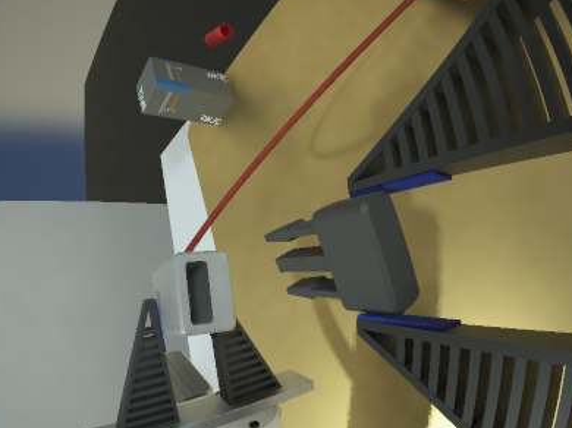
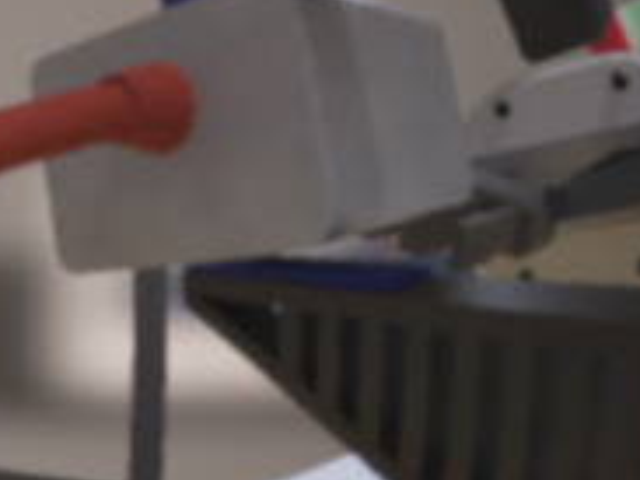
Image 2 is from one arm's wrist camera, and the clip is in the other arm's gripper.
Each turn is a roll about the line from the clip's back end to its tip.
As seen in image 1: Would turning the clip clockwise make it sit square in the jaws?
yes
